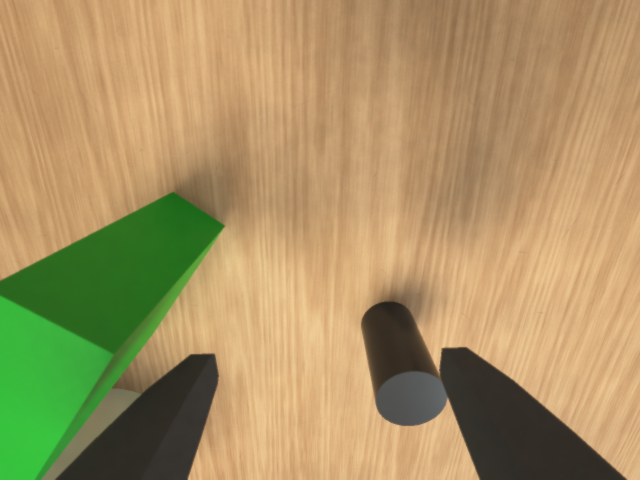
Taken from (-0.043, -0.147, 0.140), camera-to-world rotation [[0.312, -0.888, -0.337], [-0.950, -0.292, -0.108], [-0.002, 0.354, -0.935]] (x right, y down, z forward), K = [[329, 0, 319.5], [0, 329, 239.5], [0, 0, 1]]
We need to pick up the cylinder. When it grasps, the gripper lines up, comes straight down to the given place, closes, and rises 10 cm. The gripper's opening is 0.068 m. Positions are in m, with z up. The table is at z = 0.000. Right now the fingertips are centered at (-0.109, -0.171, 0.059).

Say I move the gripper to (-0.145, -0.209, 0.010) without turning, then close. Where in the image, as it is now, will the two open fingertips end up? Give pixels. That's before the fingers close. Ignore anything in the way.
(306, 367) and (444, 364)

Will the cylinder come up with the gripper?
No.

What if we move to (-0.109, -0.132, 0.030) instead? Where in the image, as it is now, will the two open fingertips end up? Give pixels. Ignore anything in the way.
(137, 283) and (318, 278)

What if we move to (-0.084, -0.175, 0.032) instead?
(263, 261) and (454, 255)

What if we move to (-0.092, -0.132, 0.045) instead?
(119, 260) and (335, 254)

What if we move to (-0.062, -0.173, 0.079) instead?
(245, 257) and (585, 247)

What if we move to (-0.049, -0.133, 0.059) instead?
(108, 124) and (403, 114)
